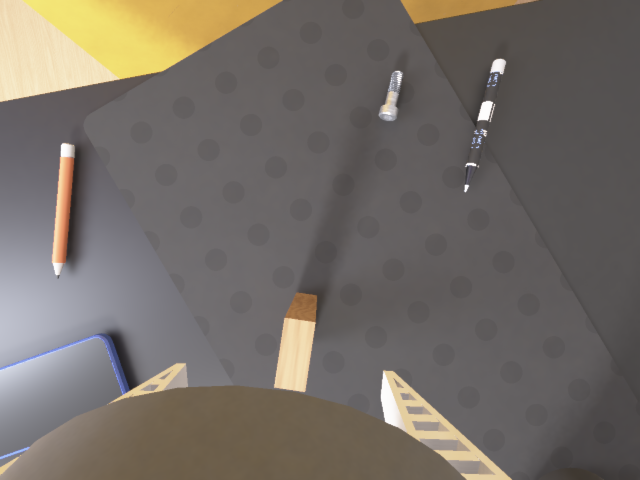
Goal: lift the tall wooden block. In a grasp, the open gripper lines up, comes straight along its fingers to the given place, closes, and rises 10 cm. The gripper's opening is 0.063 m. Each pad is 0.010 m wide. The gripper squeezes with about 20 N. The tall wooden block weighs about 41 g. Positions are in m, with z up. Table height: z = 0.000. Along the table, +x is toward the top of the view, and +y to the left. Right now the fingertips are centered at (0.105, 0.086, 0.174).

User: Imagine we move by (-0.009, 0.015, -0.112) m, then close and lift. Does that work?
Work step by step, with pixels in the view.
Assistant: Open fingertips: (235, 318) and (328, 321)
Their height above the table: 0.062 m
Way in: clear.
The fingers overlap it by 0.032 m from their tips.
Width at the pads: 0.023 m
Once gripped, the pads press on it head-on.
Weight: about 41 g
Center of mass: (299, 332)
The pads can hold that.
Answer: Yes

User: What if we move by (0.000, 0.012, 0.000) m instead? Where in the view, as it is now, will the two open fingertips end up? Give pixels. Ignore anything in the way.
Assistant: (149, 377) and (344, 384)

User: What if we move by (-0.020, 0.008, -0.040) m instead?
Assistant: (206, 382) and (346, 387)
